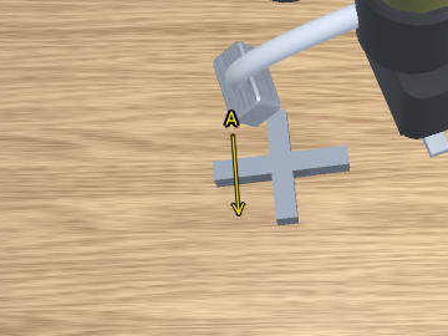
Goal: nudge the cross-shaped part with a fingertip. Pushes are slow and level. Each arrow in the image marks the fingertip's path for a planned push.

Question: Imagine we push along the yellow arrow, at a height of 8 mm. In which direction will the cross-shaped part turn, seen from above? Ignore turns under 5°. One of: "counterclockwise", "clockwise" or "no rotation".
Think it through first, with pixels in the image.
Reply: The push goes from (232, 135) to (238, 213).
In the image, it goes mostly down.
The center of mass is at (282, 166).
The push's line passes left of the center of mass.
Pushing down, left of the center of mass, turns it counterclockwise.
Answer: counterclockwise
